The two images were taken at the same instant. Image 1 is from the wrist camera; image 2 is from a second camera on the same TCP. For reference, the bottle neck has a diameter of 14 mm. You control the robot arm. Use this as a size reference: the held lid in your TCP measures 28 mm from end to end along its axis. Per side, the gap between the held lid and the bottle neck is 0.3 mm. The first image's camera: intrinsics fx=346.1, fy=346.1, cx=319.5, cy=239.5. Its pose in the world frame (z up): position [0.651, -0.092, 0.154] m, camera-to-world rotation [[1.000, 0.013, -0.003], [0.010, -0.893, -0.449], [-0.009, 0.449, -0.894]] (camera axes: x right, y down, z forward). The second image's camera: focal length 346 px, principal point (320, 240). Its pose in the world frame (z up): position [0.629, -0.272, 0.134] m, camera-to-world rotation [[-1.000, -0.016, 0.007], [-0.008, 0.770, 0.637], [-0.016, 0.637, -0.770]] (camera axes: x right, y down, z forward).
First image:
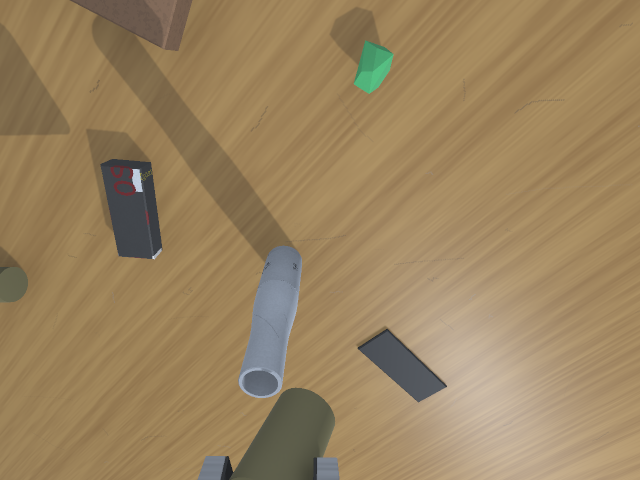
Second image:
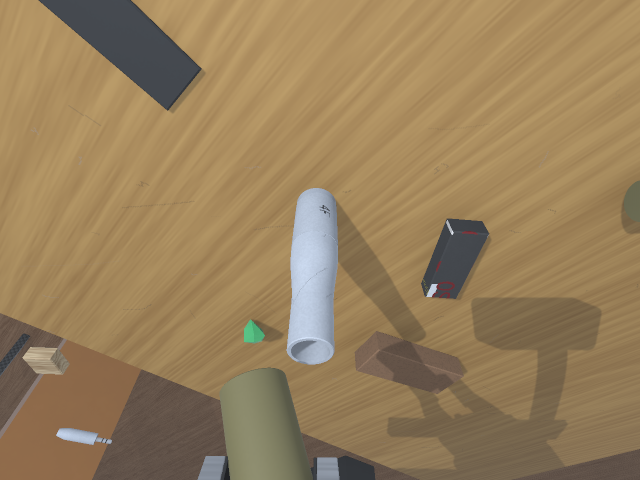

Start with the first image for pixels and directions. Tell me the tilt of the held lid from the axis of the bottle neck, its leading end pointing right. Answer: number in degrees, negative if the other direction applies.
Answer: 20
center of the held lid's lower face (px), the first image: (306, 412)
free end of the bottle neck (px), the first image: (260, 383)
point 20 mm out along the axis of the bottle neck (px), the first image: (247, 445)
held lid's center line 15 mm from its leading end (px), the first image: (284, 458)
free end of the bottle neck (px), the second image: (310, 352)
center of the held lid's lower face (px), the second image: (253, 384)
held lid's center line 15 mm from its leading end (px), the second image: (265, 444)
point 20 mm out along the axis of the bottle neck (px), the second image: (307, 423)
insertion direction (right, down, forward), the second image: [0.02, -0.64, 0.77]
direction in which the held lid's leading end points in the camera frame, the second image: [-0.31, -0.68, 0.66]
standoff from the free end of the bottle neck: 10.1 mm
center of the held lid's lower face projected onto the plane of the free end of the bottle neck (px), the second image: (259, 351)
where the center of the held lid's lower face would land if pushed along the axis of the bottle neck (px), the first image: (307, 383)
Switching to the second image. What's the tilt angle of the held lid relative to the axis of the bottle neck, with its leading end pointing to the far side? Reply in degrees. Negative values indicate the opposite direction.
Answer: -4
